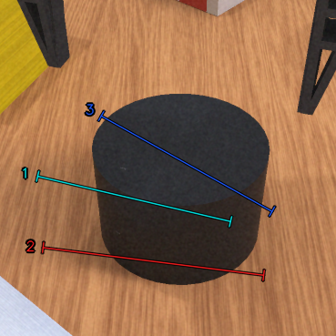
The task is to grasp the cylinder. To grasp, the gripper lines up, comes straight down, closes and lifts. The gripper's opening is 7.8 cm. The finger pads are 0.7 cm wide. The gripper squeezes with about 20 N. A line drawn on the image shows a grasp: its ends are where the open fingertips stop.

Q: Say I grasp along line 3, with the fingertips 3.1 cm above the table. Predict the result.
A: It's held firmly, and lifts cleanly.
